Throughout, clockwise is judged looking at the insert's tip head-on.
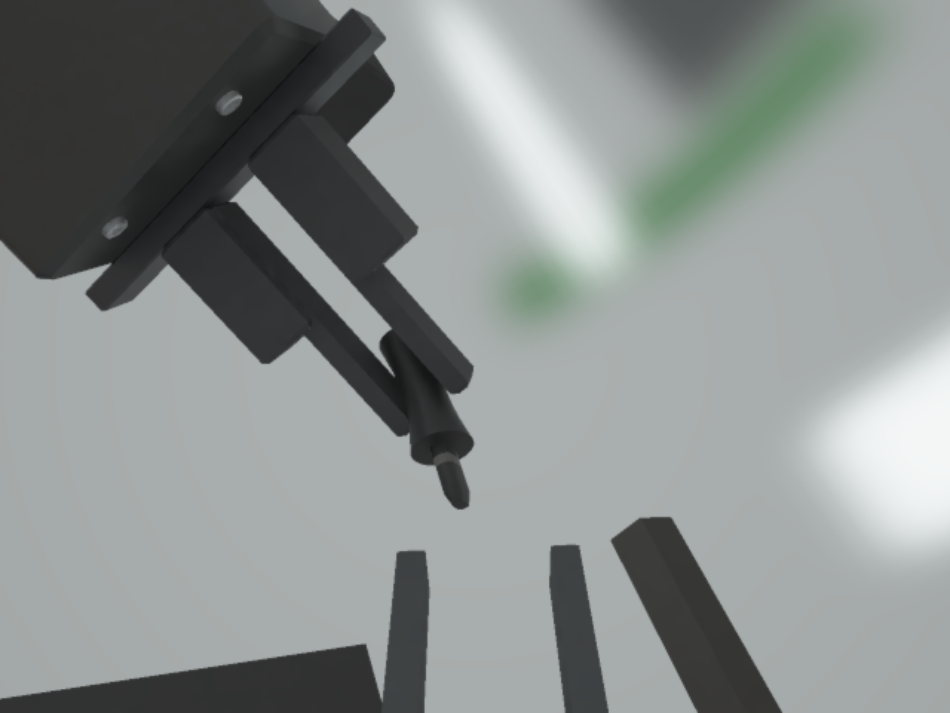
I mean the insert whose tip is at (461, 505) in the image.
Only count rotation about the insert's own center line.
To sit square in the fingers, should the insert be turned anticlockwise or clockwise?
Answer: anticlockwise
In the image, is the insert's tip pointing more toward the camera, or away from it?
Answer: toward
